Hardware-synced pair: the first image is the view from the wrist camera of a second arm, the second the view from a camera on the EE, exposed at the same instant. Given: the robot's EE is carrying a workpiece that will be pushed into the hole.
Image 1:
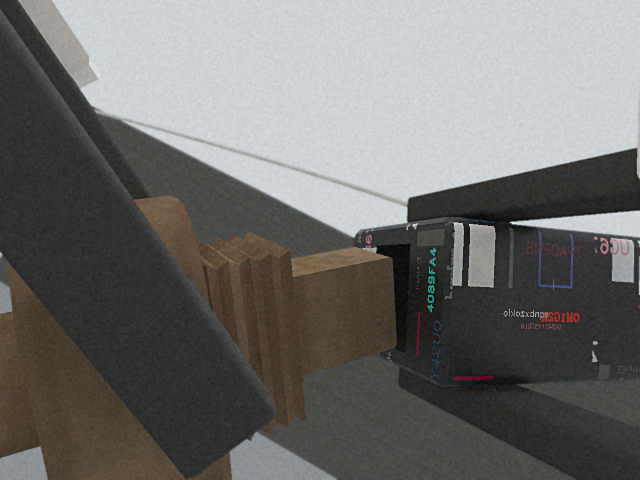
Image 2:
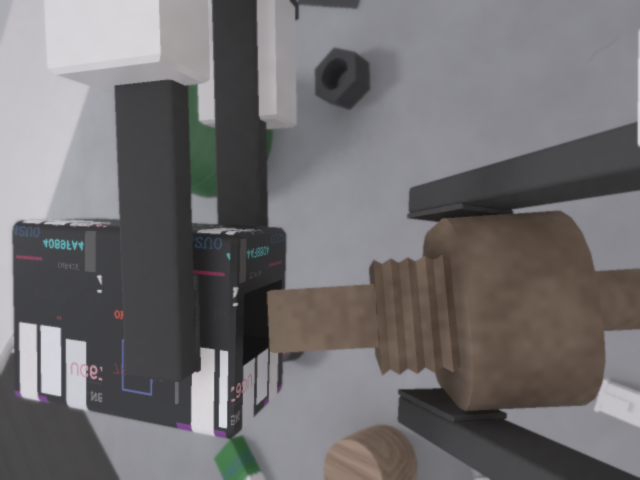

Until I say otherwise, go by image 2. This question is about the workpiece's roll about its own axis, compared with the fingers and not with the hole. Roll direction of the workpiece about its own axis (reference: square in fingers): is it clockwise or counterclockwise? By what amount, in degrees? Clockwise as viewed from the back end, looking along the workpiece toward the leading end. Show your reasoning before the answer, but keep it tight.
Across its leading end, its midline runs from [274, 292] to [276, 346]
Square in the fingers, that would run from [274, 292] to [277, 346]
So it's rolled about 2° clockwise
Final answer: 2° clockwise
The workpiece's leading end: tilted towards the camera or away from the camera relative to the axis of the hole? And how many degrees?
11° towards
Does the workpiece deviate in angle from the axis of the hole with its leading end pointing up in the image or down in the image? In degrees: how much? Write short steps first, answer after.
Leading end at [275, 319]
50 mm back along its center line: [472, 308]
If it were straight, that would be at [479, 342]
The difference has a component of 35.0 px up in the image
At about 4.23 px/mm, that's 35.0 / 4.23 = 8.3 mm
Its back end leans asin(8.3 / 50) = 10° that way, so its leading end points down in the image
Final answer: 10° down
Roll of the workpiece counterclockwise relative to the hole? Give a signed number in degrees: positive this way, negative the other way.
-10
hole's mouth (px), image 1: [389, 294]
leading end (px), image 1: [377, 294]
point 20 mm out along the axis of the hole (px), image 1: [308, 291]
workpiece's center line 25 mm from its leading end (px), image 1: [277, 318]
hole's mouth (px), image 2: [264, 319]
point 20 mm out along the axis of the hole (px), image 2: [338, 327]
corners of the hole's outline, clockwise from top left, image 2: [244, 293], [281, 279], [280, 339], [242, 366]
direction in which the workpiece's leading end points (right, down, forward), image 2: [-1.00, 0.07, 0.07]
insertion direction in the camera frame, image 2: [-0.96, -0.05, 0.29]
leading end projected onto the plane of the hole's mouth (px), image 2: [264, 318]
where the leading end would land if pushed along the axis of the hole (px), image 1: [390, 295]
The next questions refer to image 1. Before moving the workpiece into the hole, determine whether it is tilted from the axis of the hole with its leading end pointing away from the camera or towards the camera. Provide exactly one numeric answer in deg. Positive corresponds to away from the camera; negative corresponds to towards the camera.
6
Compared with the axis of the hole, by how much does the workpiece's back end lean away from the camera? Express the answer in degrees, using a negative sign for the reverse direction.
-6
